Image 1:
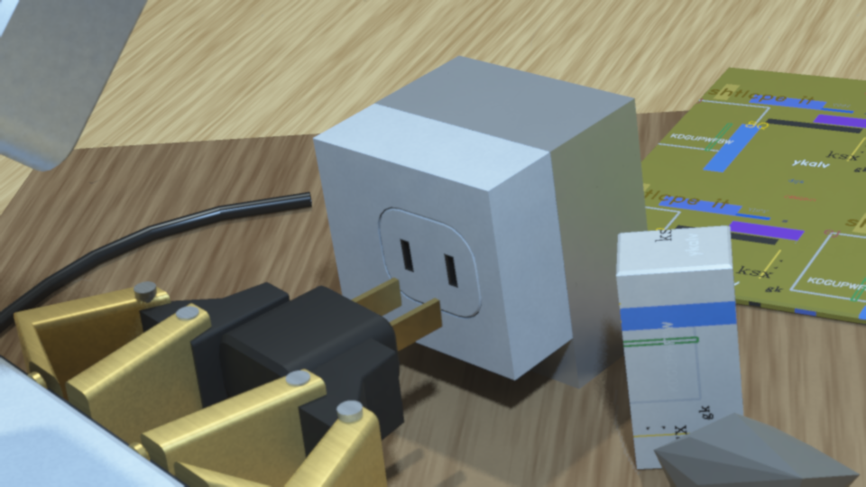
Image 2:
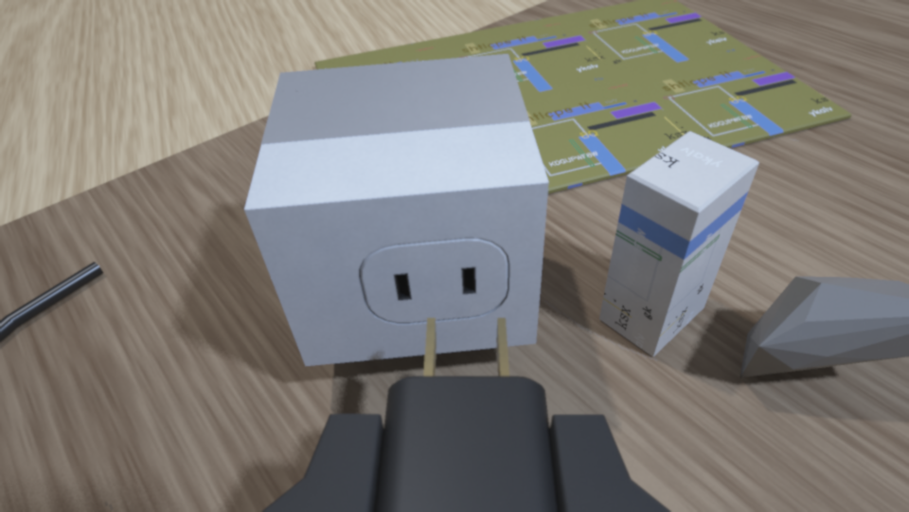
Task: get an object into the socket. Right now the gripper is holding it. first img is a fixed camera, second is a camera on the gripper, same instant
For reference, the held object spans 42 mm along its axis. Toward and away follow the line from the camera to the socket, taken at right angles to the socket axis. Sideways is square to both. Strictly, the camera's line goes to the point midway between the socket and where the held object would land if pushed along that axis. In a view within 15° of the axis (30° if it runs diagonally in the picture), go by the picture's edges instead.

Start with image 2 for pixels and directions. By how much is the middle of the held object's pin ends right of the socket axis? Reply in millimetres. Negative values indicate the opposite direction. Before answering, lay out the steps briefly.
Tip at x=466, y=327, socket at x=436, y=284
Gap along the axis ≈ 8.6 mm
Pushed straight in, it lands at x=462, y=292
Its miss has a component of 25.2 px right
Scale that way ≈ 5.18 px/mm
Offset = 25.2 / 5.18 = 4.9 mm
So: 4.9
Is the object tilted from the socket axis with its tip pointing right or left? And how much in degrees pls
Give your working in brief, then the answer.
Tip at x=466, y=327
30 mm back along its center line: x=466, y=484
If it were straight, that would be at x=485, y=486
The difference has a component of 18.9 px left
At about 6.74 px/mm, that's 18.9 / 6.74 = 2.8 mm
Its rear end leans asin(2.8 / 30) = 5° that way, so its tip points right
So: right, 5°
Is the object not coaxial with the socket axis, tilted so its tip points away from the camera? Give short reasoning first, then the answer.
If it were straight, the object would be seen about 52° from end-on
It's seen about 50° from end-on
Its rear end leans 52 - 50 = 2° toward the camera, so its tip points away from the camera
So: yes
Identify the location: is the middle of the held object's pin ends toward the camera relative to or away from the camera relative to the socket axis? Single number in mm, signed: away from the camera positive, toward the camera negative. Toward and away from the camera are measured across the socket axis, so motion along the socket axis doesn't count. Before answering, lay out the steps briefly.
Image 2: tip at x=466, y=327, socket at x=436, y=284
Image 1: tip at x=419, y=301, socket at x=428, y=263
Let g be the gap along the axis, d the offset away from image 2's camera, and s the offset to the right in image 2
s ≈ 4.9 mm
In image 2 it looks 8.4 mm out along the axis: 0.74 g + 0.68 d - 0.02 s = 8.4
In image 1 it looks 5.4 mm across the axis (down is positive): 0.81 d + 0.59 s = 5.4
Solving: g = 8.6 mm, d = 3.1 mm
So: 3.1
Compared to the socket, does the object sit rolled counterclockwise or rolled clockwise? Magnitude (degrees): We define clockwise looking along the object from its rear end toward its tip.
clockwise, 2°
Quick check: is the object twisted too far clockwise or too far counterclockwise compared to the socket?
clockwise
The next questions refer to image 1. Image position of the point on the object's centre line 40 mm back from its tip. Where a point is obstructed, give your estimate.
x=263, y=384
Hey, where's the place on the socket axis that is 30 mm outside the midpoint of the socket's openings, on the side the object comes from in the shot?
x=326, y=329
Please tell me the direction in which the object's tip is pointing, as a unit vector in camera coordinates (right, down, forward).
[0.75, -0.39, 0.54]
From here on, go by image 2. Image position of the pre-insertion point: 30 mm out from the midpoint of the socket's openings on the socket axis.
x=447, y=426
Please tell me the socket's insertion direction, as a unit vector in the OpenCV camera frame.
[-0.09, -0.70, 0.71]
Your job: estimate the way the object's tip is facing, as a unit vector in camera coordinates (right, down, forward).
[0.01, -0.68, 0.73]
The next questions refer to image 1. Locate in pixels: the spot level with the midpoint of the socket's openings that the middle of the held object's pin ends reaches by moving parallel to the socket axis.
x=448, y=282
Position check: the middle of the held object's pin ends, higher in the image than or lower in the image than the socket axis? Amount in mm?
lower, 5.5 mm
